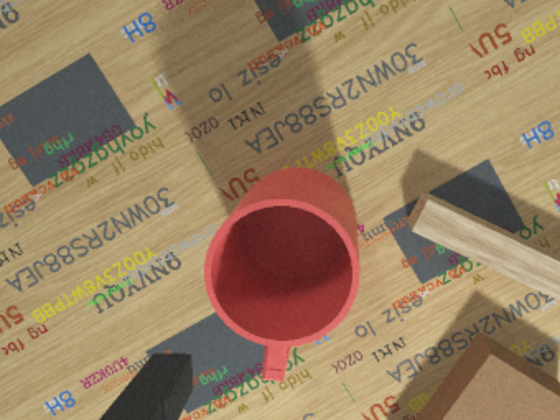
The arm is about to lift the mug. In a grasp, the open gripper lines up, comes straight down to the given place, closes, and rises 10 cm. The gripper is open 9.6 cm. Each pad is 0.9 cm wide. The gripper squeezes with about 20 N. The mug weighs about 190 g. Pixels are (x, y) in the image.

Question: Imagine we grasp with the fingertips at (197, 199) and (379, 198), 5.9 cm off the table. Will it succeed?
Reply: No
